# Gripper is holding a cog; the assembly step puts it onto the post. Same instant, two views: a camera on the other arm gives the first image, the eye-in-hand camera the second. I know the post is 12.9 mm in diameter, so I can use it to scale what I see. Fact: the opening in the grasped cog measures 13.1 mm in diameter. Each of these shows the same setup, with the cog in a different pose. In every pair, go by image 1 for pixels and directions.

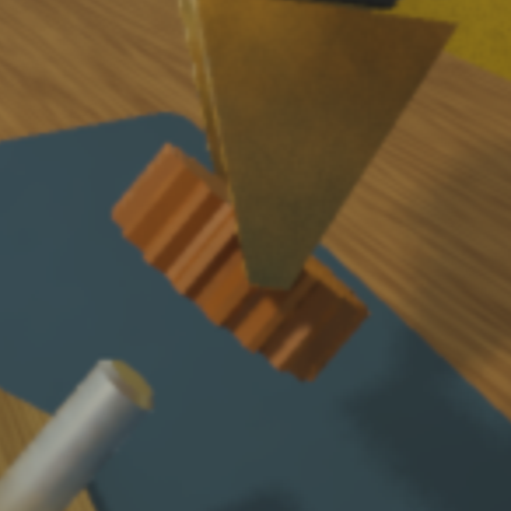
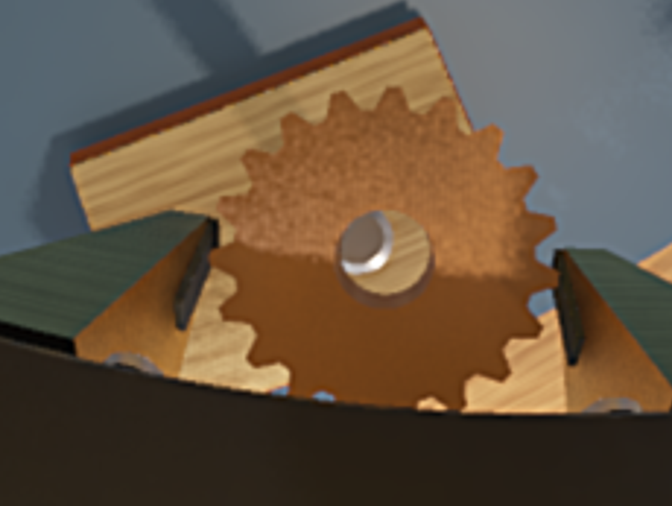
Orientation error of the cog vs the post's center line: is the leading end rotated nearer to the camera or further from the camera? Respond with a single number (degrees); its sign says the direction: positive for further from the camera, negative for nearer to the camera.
-2
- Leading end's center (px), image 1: [211, 293]
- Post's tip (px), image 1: [132, 377]
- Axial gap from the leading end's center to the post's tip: 22.3 mm

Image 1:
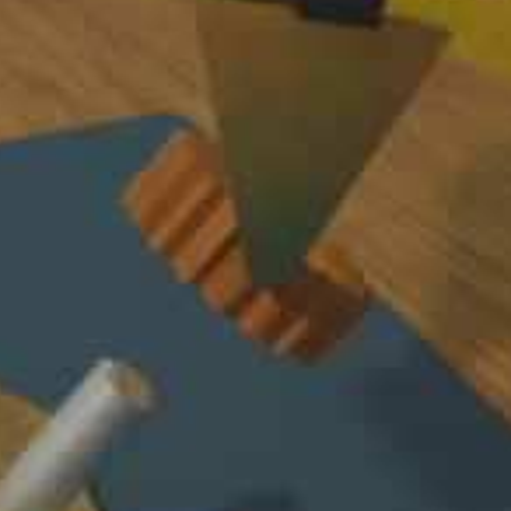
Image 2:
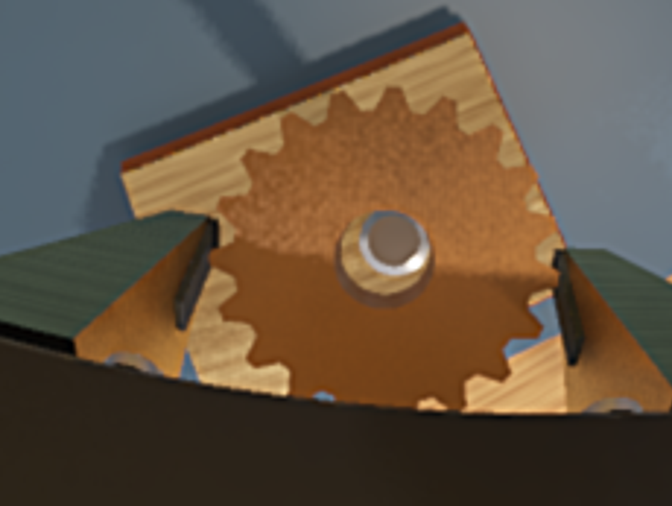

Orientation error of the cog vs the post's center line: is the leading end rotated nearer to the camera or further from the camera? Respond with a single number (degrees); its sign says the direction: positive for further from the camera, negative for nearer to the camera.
3
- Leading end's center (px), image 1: [220, 275]
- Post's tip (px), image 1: [132, 377]
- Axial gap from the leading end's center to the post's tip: 25.1 mm

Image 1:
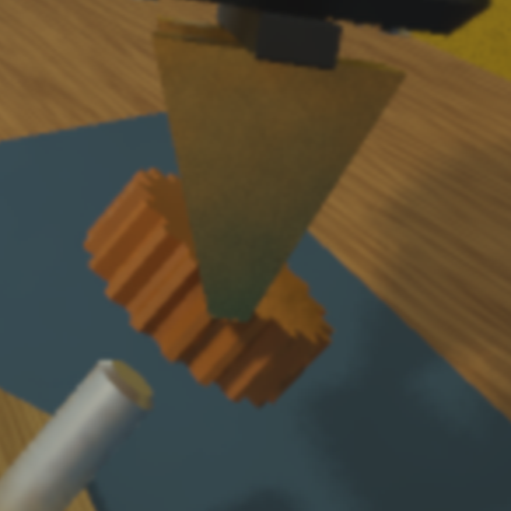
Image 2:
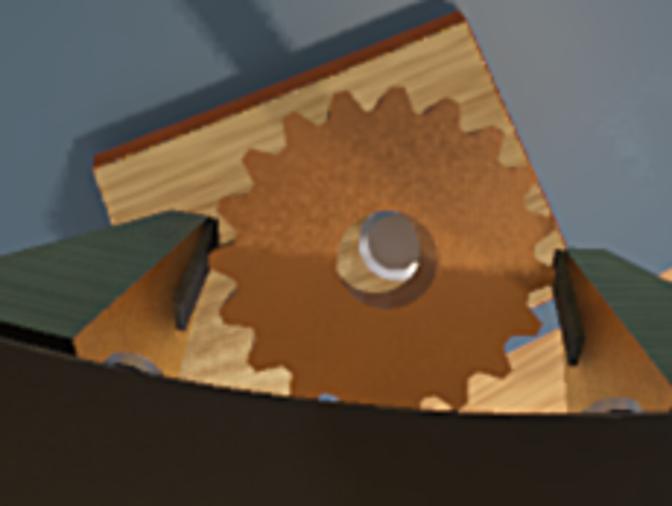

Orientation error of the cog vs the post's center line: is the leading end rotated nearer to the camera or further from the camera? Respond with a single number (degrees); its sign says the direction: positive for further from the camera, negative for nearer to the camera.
7
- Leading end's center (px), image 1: [181, 313]
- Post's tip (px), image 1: [132, 377]
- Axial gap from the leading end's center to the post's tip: 14.6 mm

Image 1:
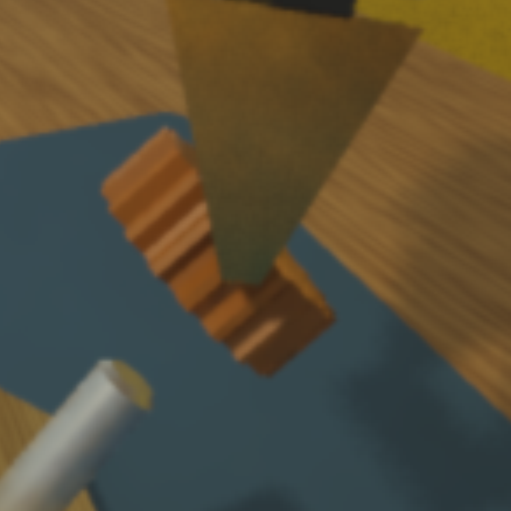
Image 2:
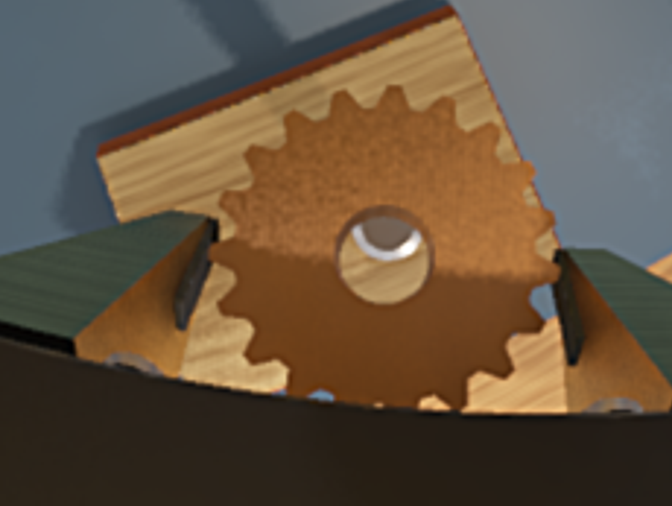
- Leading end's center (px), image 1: [186, 277]
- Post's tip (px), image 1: [132, 377]
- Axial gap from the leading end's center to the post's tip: 20.8 mm

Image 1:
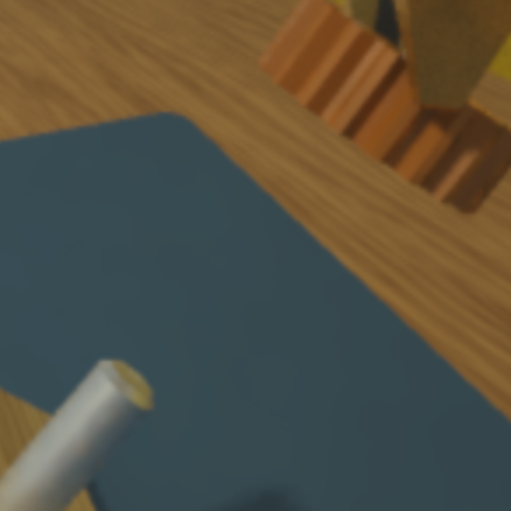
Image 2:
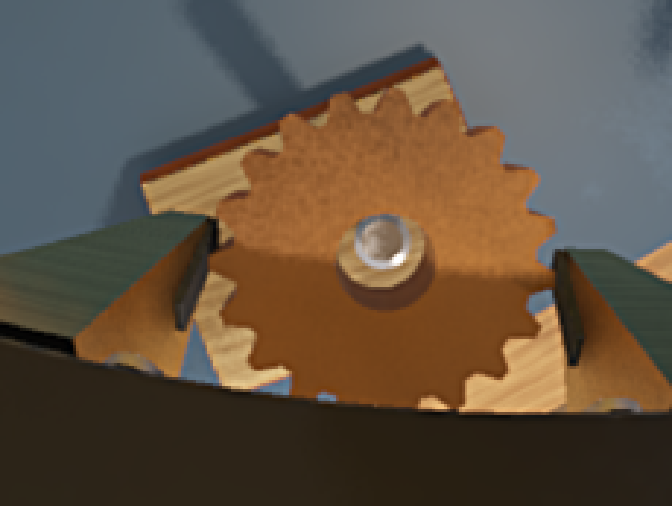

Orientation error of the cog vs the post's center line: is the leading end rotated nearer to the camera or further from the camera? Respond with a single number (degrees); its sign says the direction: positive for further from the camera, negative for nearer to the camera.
5
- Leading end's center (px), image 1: [364, 135]
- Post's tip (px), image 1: [132, 377]
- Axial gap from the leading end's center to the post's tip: 60.8 mm

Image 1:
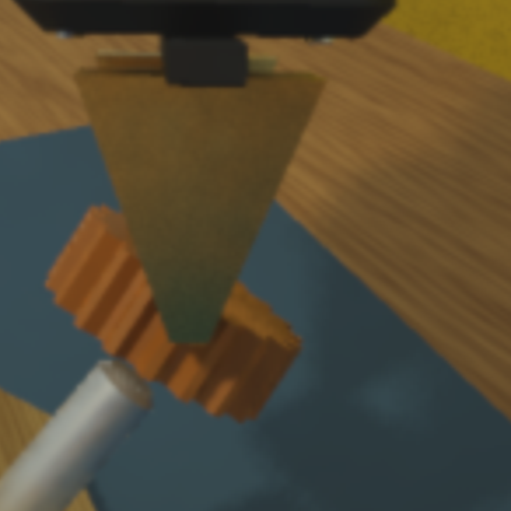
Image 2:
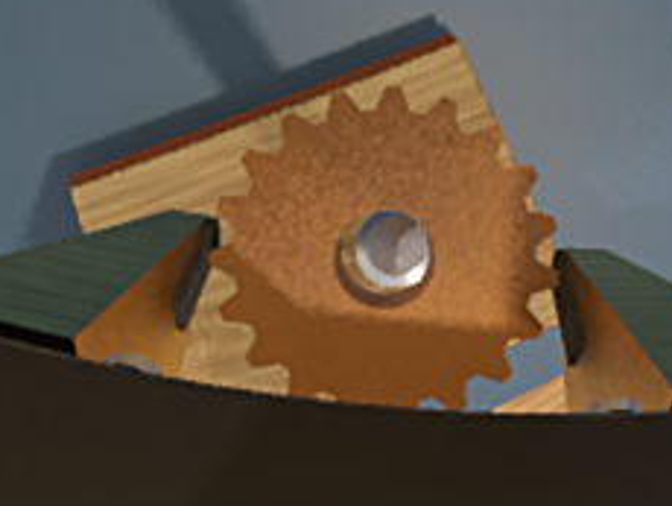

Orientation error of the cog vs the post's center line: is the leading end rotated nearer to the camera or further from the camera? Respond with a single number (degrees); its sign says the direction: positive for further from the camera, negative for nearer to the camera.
0
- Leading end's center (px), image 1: [151, 344]
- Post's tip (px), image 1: [132, 377]
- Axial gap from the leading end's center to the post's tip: 6.7 mm
